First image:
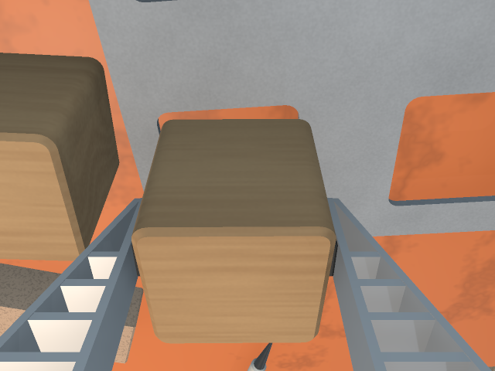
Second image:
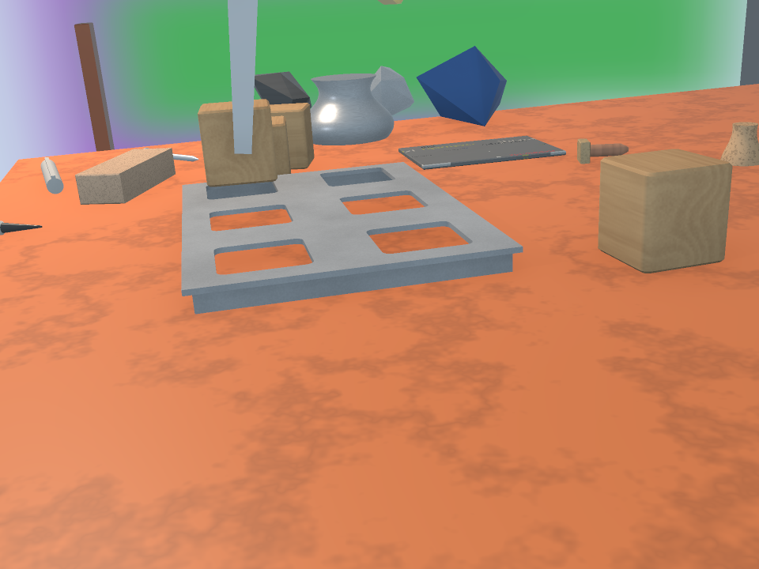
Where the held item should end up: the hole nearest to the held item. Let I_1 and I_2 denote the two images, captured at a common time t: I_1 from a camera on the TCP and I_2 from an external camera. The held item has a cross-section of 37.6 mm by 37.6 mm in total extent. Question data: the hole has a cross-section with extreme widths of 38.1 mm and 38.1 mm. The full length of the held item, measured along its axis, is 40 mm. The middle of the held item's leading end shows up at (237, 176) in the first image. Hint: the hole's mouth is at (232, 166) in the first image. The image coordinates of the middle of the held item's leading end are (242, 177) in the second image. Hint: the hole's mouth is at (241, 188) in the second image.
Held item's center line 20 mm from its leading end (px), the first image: (236, 227)
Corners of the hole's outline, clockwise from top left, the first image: (154, 113), (299, 104), (298, 211), (178, 217)
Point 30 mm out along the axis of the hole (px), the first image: (230, 243)
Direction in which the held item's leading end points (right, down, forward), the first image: [-0.01, -0.64, 0.77]
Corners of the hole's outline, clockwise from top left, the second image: (205, 185), (271, 178), (278, 192), (207, 200)
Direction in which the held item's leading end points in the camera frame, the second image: [0.06, 0.94, 0.34]
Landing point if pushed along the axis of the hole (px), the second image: (244, 189)
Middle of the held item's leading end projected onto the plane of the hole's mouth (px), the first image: (237, 162)
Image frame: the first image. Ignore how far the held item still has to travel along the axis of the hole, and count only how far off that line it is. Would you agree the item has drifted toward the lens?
Yes
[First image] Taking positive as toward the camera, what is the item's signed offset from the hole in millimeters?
+2 mm
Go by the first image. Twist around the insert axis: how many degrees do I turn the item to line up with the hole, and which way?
4°, counterclockwise
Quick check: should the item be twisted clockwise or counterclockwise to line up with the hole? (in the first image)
counterclockwise
